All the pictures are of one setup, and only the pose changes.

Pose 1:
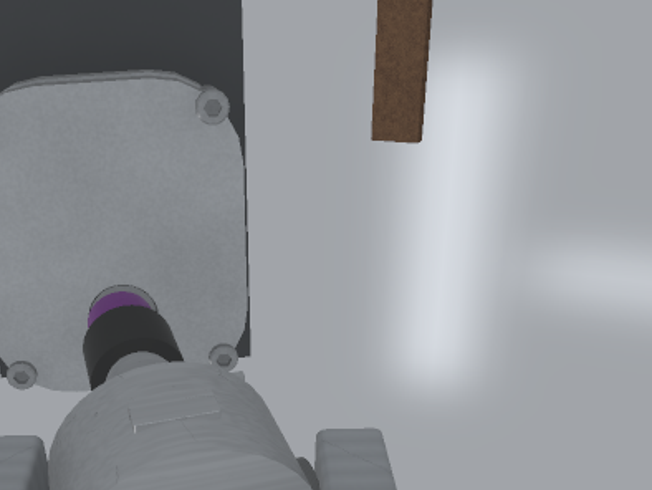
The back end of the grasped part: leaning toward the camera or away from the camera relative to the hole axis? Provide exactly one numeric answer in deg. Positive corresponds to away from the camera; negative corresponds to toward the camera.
4.3
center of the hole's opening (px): [123, 317]
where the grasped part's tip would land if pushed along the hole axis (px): [120, 289]
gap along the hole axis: 15.4 mm

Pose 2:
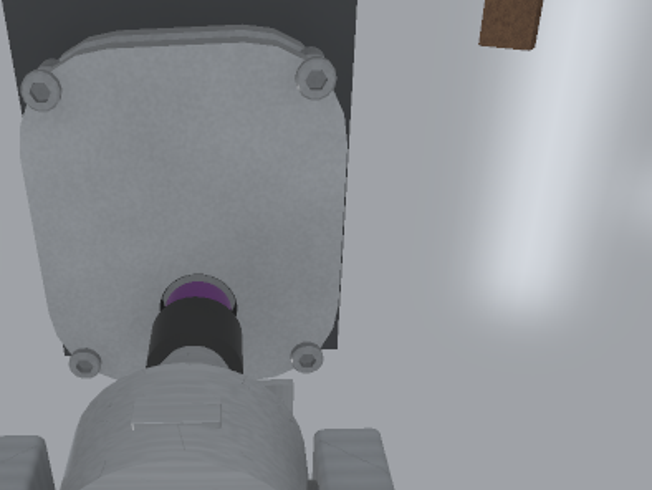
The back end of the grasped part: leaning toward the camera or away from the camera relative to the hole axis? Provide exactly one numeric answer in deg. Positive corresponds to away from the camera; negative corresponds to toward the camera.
0.0
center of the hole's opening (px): [198, 308]
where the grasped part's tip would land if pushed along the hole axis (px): [198, 308]
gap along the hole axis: 0.1 mm

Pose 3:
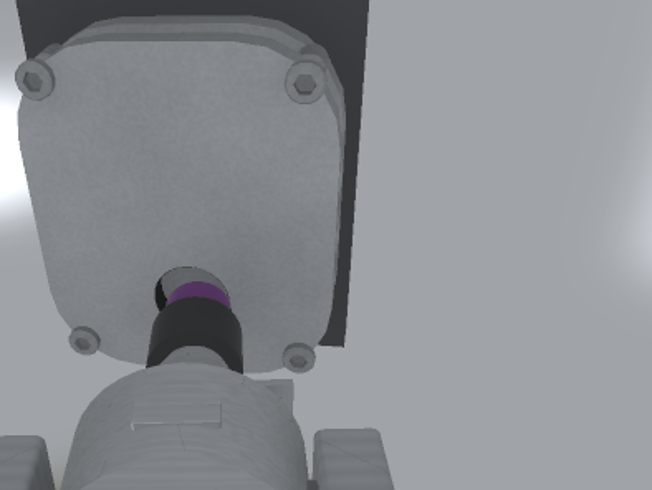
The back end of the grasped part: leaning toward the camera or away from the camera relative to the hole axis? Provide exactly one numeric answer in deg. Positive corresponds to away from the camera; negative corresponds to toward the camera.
-7.9
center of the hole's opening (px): [191, 300]
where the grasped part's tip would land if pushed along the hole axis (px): [199, 305]
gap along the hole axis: 1.3 mm

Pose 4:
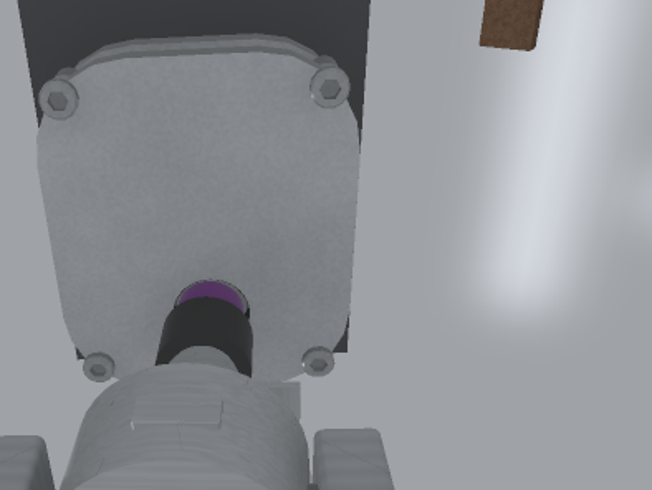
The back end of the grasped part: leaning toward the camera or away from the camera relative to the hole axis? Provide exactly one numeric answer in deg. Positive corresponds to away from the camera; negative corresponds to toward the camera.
0.1
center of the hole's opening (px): [211, 313]
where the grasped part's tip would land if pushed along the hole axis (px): [211, 305]
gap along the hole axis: 1.3 mm

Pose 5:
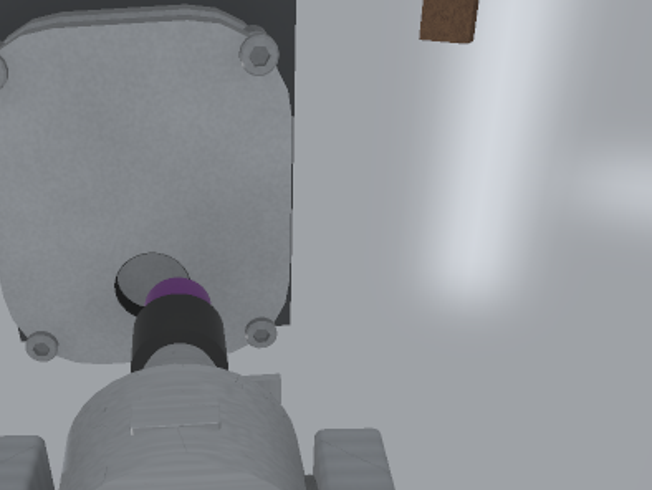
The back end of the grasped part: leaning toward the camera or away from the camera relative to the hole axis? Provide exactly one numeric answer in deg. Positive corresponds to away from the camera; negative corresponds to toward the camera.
1.0
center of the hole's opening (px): [152, 287]
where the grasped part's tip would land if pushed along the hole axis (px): [177, 294]
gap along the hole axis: 4.1 mm
